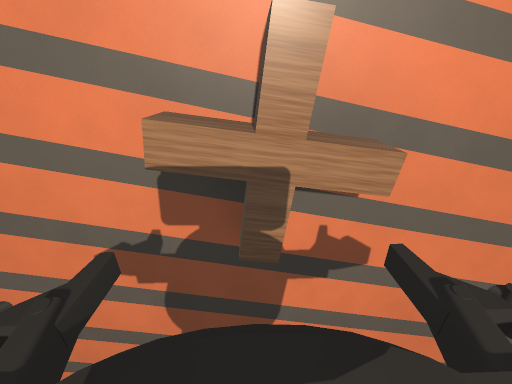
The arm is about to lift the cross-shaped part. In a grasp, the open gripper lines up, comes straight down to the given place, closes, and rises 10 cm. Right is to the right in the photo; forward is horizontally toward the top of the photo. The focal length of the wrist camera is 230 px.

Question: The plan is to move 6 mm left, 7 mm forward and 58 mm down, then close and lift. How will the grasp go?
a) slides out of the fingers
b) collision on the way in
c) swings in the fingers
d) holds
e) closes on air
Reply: b

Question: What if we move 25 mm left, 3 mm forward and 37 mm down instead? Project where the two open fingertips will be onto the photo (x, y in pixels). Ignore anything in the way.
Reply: (104, 209) and (302, 204)

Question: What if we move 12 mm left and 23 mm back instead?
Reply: (103, 307) and (345, 299)
